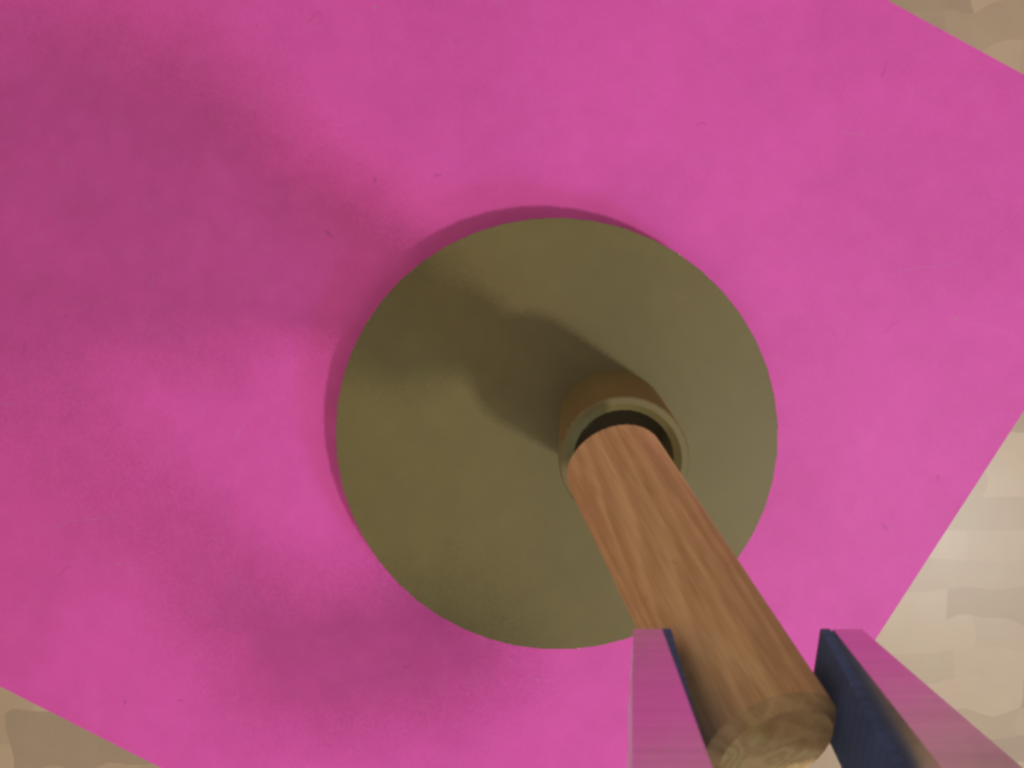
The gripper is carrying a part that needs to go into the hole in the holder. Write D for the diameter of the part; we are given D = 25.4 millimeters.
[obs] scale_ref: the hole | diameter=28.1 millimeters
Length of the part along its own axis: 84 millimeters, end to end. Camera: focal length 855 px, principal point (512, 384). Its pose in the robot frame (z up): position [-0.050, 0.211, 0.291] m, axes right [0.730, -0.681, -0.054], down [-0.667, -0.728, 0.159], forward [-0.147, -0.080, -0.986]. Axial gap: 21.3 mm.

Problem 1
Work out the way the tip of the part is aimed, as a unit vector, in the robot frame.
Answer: [0.05, 0.48, -0.88]
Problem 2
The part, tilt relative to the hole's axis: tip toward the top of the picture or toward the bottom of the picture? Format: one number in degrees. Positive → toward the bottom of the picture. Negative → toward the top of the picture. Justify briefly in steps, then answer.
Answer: Tip at (612, 461)
50 mm back along its center line: (694, 607)
If it were straight, that would be at (628, 525)
The difference has a component of 91.7 px toward the bottom of the picture
At about 4.76 px/mm, that's 91.7 / 4.76 = 19.3 mm
Its tail end leans asin(19.3 / 50) = 23° that way, so its tip points toward the top of the picture
Final answer: -23
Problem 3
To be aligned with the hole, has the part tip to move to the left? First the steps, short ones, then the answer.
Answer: Tip at (612, 461), hole at (623, 460)
Gap along the axis ≈ 21.3 mm
Pushed straight in, it lands at (607, 442)
Its miss has a component of 16.7 px to the left
Scale that way ≈ 3.62 px/mm
Offset = 16.7 / 3.62 = 4.6 mm
Final answer: no
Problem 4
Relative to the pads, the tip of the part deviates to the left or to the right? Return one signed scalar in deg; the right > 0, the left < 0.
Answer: -14
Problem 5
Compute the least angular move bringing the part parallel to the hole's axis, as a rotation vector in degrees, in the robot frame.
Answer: [-29, 3, 0]
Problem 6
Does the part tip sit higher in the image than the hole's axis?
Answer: yes
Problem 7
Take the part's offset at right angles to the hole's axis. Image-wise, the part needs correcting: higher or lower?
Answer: Lower
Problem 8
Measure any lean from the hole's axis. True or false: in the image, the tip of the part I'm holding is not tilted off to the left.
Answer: False
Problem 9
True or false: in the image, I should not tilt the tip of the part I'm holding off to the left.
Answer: True
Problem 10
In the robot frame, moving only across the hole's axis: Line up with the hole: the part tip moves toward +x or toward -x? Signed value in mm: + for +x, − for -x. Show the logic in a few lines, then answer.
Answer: Move to the right ≈ 4.6 mm, along [0.73, -0.68, 0.00]
Move toward the bottom of the picture ≈ 5.0 mm, along [-0.68, -0.73, 0.00]
x: 4.6 × 0.73 + 5.0 × -0.68 = 0.0 mm
Final answer: 0.0
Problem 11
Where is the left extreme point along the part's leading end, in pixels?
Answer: (572, 468)
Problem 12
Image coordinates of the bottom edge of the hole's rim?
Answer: (622, 509)
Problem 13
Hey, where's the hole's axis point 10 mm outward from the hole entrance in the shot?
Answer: (626, 469)
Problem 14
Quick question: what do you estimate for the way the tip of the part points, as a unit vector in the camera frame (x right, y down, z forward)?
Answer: [-0.24, -0.52, 0.82]
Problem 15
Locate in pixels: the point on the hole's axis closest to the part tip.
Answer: (630, 481)
